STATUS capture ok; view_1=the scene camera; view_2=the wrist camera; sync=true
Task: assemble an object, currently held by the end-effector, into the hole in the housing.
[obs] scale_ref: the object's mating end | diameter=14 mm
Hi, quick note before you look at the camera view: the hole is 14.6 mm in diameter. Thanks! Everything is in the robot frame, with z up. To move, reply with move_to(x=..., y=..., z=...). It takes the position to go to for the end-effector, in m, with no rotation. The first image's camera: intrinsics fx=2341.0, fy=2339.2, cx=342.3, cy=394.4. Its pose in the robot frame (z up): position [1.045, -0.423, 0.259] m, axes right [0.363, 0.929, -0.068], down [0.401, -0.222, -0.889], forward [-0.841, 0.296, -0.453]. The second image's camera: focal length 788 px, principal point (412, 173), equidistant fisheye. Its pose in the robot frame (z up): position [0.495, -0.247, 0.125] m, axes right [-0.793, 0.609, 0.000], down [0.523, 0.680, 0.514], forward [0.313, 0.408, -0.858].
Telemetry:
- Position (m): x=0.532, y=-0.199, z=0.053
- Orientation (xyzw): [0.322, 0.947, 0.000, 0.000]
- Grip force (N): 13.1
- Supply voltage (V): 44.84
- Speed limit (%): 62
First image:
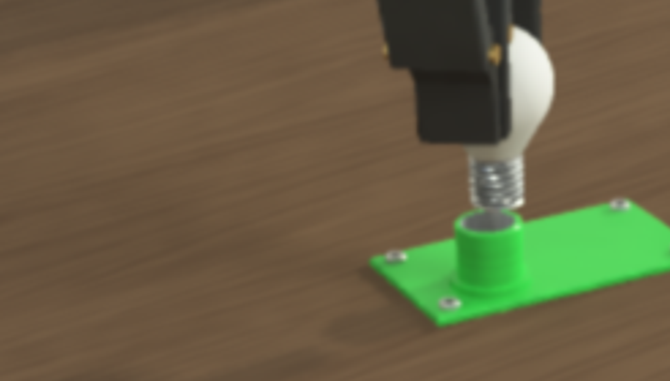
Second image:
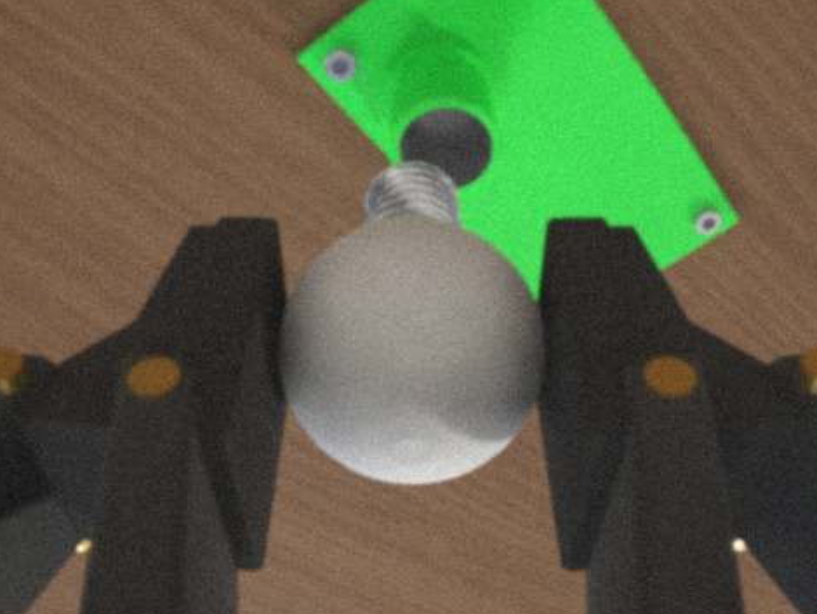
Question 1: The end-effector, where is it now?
x=0.532, y=-0.199, z=0.053
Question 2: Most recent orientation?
[0.322, 0.947, 0.000, 0.000]
